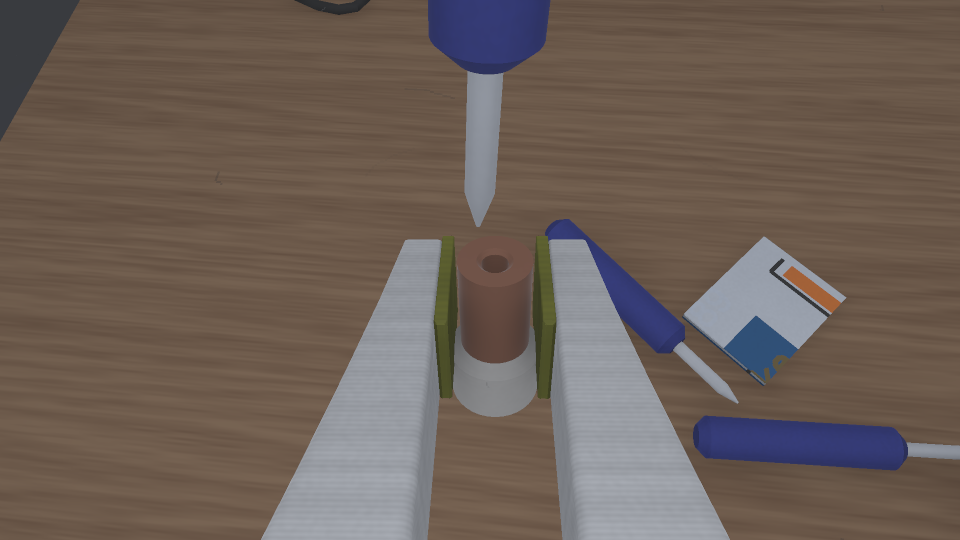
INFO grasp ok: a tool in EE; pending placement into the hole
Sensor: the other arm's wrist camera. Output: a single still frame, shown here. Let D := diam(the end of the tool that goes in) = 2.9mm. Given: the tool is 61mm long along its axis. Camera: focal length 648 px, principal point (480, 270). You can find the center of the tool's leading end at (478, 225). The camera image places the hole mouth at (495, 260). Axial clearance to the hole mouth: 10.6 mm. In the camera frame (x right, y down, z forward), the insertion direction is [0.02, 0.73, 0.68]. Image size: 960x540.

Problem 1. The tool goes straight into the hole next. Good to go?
No. Swing the tool's tail end 3° to the left and 4° away from the viewer, pivoting on its tip. Shift the tool 1.8 mm to the right and 6.6 mm away from the viewer. Then guide it straight in.
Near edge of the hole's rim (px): (495, 269)
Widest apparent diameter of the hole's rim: 28 px
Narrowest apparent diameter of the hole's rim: 18 px
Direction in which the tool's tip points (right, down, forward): [-0.04, 0.69, 0.72]
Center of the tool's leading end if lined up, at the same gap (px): (495, 186)
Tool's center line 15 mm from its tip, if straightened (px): (475, 84)
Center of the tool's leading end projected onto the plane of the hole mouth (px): (479, 300)
